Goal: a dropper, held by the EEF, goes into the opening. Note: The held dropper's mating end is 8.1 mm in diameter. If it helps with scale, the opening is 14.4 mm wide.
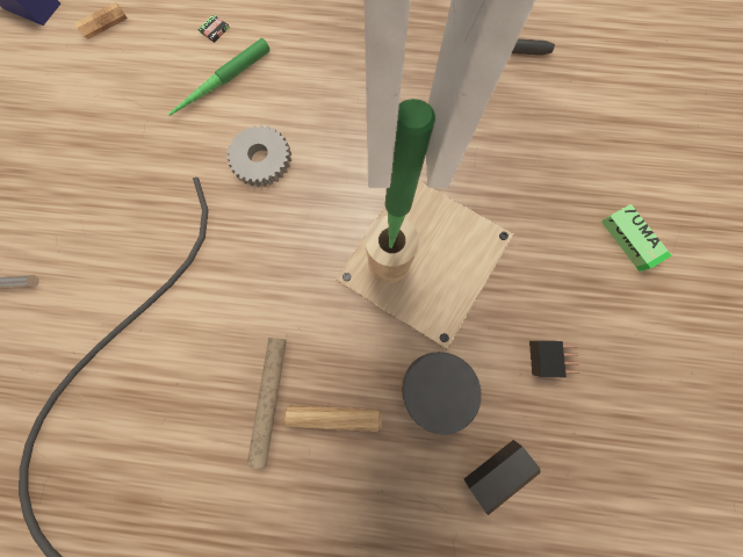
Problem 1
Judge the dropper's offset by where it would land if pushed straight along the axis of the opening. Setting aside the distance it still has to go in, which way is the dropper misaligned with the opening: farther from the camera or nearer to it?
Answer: Nearer

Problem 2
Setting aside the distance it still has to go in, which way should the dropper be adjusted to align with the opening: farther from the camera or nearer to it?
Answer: Farther

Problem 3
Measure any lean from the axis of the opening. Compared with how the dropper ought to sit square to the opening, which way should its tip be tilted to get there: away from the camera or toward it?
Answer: Away from the camera

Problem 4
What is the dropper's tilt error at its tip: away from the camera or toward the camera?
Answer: The tip is off by 2.3° toward the camera.

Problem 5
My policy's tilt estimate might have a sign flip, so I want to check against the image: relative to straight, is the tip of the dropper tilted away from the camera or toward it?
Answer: The tip is tilted toward the camera.
